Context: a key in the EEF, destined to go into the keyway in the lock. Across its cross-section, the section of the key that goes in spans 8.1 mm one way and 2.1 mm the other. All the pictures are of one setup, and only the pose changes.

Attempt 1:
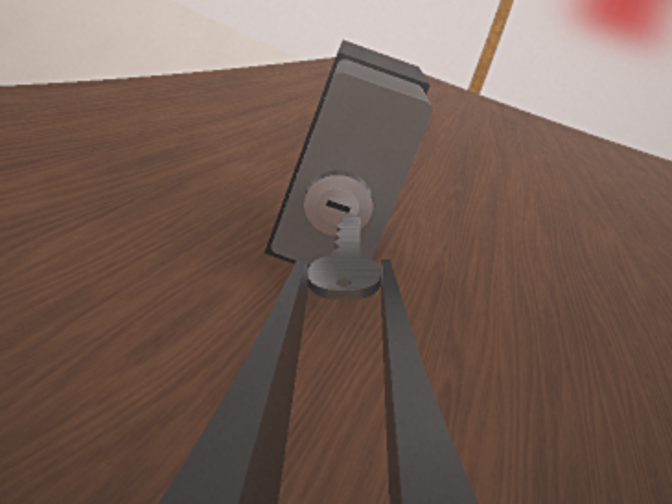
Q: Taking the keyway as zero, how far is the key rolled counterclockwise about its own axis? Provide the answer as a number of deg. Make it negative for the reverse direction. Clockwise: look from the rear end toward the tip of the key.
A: 20
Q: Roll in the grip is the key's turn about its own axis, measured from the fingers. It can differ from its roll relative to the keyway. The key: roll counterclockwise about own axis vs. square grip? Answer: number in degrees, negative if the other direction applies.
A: 0
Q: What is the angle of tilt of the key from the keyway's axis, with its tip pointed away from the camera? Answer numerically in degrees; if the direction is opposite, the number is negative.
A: 0
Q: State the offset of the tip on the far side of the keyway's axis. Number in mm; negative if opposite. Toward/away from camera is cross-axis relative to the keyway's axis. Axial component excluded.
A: 3.0
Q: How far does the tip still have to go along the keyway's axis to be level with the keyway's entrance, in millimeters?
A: 1.5 mm

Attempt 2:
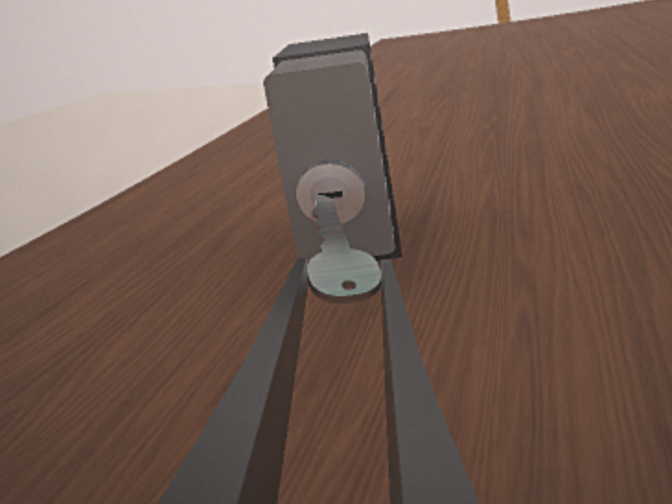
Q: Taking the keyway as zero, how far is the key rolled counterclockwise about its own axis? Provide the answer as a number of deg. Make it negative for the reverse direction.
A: -9
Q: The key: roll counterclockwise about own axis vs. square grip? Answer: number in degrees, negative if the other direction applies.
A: -1
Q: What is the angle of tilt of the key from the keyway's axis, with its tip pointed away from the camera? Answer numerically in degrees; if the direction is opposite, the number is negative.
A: -9
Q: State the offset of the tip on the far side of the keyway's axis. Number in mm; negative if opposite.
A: -0.5
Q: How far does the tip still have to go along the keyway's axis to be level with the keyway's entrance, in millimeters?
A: 5.1 mm

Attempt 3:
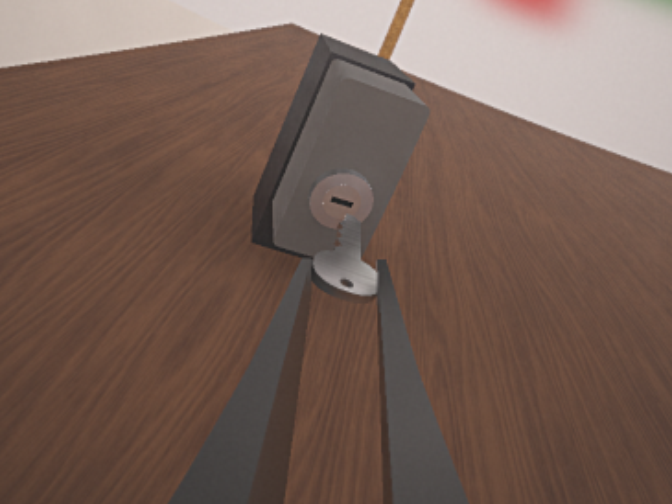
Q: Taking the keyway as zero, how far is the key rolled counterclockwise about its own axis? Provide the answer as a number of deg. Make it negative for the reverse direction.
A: 0
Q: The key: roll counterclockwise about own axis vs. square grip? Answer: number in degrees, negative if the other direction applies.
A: -23
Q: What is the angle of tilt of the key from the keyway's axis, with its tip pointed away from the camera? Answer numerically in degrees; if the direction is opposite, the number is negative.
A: 6
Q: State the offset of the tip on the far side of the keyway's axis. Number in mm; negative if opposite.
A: -1.1
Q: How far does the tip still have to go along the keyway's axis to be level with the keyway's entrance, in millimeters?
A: 14.3 mm

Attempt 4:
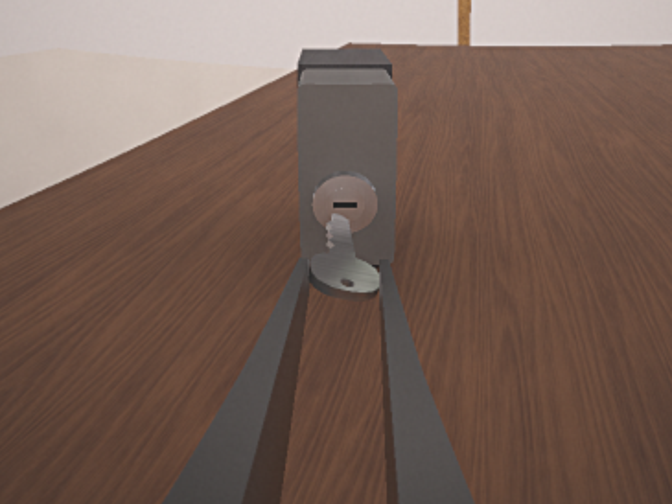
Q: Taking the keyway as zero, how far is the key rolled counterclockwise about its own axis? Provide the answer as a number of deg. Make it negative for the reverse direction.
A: -15
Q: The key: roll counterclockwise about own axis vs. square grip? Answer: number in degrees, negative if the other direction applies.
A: -15
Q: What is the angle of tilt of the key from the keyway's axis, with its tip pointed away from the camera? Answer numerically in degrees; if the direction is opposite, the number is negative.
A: 0
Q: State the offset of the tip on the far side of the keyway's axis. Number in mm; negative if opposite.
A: -0.7
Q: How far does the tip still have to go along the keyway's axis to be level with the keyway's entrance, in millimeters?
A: 10.7 mm

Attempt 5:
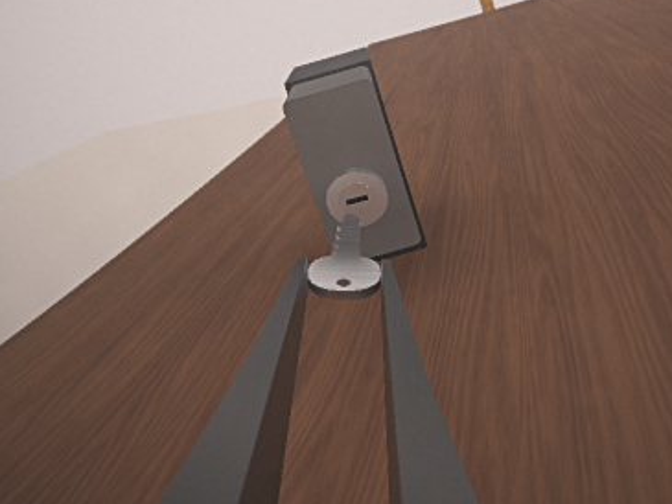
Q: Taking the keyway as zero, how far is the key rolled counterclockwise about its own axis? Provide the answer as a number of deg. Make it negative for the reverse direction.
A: -17
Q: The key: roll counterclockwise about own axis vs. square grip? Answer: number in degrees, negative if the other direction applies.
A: 0
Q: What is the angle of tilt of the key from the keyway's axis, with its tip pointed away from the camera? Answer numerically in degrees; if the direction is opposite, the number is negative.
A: 0
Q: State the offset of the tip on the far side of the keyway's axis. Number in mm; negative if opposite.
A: -3.1
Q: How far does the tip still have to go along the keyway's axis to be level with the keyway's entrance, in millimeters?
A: 22.4 mm

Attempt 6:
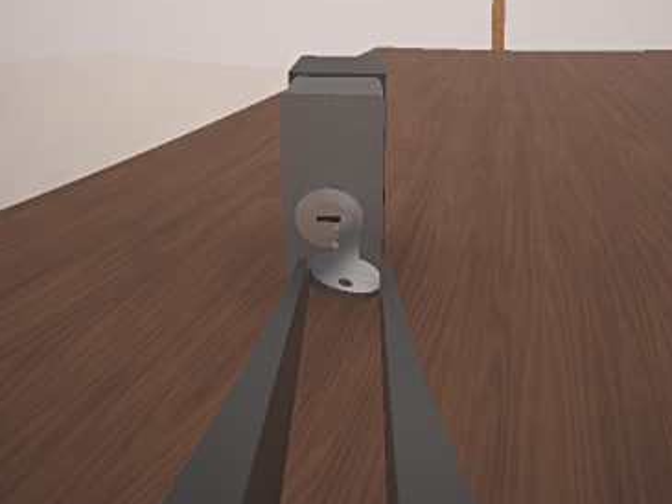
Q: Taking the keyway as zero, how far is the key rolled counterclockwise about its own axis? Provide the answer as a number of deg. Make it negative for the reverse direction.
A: -15
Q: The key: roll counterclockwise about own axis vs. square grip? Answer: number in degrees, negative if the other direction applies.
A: -15
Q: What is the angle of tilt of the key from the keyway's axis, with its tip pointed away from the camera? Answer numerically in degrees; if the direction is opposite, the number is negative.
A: 0
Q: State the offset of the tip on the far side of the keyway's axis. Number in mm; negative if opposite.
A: -2.6
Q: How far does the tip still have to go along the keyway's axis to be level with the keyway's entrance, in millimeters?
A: 2.7 mm

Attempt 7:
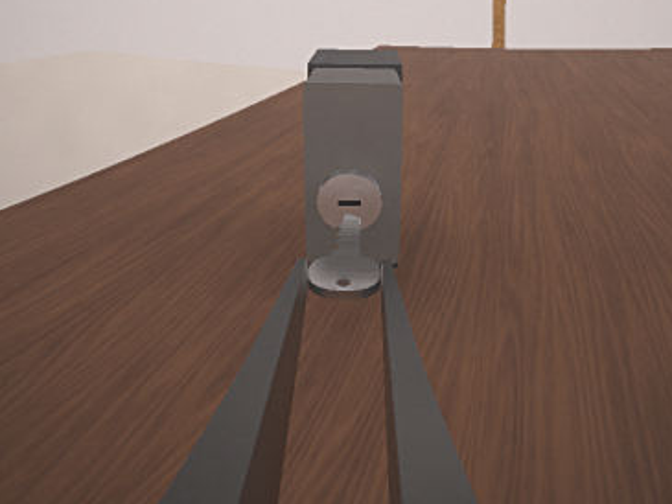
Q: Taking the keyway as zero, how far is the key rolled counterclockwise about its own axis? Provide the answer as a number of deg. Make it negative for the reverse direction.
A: 0
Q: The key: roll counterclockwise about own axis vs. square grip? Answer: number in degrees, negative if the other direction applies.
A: 0
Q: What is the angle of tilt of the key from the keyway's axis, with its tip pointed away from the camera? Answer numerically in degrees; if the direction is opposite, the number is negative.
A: 0
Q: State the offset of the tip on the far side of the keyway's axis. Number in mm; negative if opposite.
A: 0.0
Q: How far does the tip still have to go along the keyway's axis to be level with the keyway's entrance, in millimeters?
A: 12.1 mm
